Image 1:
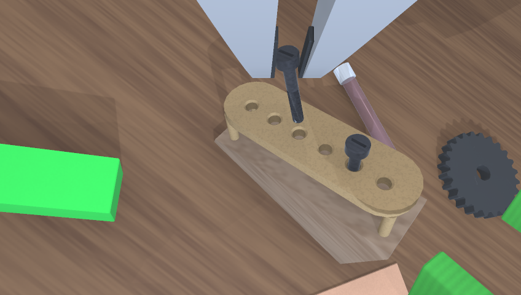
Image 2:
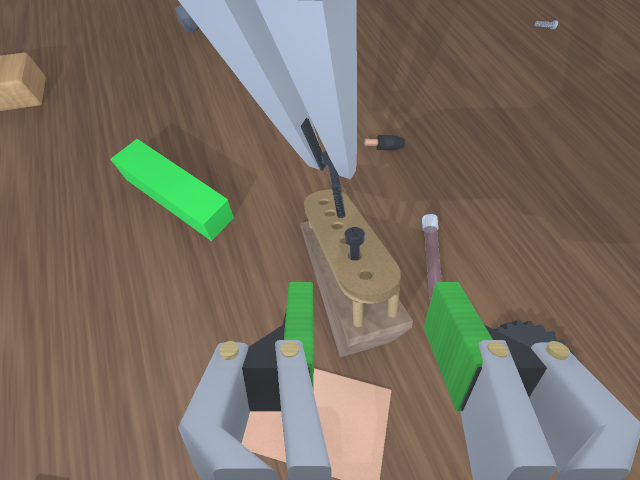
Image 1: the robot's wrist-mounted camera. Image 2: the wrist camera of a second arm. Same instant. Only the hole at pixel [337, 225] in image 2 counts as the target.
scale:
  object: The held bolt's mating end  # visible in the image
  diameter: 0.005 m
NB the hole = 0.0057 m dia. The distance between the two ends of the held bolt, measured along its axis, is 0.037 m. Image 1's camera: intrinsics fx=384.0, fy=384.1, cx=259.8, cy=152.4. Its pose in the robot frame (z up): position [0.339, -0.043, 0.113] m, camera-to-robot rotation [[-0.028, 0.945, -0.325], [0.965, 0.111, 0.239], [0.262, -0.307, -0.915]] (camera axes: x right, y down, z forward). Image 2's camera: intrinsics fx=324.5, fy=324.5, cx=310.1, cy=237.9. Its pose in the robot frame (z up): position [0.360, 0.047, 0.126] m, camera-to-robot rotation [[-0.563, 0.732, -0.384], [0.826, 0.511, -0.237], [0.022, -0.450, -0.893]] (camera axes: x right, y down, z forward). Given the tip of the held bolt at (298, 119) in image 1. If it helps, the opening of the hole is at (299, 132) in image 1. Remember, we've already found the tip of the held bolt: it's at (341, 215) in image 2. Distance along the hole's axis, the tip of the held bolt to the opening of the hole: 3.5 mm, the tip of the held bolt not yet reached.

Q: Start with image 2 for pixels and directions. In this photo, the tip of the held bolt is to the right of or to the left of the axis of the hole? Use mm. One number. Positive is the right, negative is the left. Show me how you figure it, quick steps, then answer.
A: Tip at (341, 215), hole at (337, 225)
Gap along the axis ≈ 3.5 mm
Pushed straight in, it lands at (341, 221)
Its miss has a component of 4.6 px to the right
Scale that way ≈ 1.77 px/mm
Offset = 4.6 / 1.77 = 2.6 mm
Answer: 2.6

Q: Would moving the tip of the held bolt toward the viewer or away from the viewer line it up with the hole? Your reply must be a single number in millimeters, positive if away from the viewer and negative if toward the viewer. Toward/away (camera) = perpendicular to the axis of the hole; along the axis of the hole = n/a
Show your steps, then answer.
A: Image 2: tip at (341, 215), hole at (337, 225)
Image 1: tip at (298, 119), hole at (299, 132)
Let g be the gap along the axis, d the offset away from image 2's camera, and s the offset to the right in image 2
s ≈ 2.6 mm
In image 2 it looks 5.2 mm out along the axis: 0.81 g + 0.58 d - 0.01 s = 5.2
In image 1 it looks -0.3 mm across the axis (right is positive): -0.59 d + 0.81 s = -0.3
Solving: g = 3.5 mm, d = 4.1 mm
Answer: -4.1

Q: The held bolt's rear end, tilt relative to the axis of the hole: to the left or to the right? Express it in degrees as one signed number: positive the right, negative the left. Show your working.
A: Tip at (341, 215)
30 mm back along its center line: (332, 166)
If it were straight, that would be at (339, 166)
The difference has a component of 6.1 px to the left
At about 1.97 px/mm, that's 6.1 / 1.97 = 3.1 mm
Its rear end leans asin(3.1 / 30) = 6° that way, so its tip points to the right
Answer: -6
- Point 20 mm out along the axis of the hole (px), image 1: (298, 101)
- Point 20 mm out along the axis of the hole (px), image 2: (335, 194)
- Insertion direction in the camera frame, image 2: [0.10, 0.79, 0.61]
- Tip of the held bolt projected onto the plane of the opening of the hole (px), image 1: (298, 124)

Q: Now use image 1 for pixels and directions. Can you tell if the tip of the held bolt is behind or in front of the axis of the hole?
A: Behind

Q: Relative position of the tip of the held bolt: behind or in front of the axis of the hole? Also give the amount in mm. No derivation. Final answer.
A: 4.8 mm behind

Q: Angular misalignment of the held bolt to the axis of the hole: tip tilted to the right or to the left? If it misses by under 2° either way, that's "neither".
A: Right

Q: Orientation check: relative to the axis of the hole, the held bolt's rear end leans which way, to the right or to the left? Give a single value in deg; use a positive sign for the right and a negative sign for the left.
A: -6
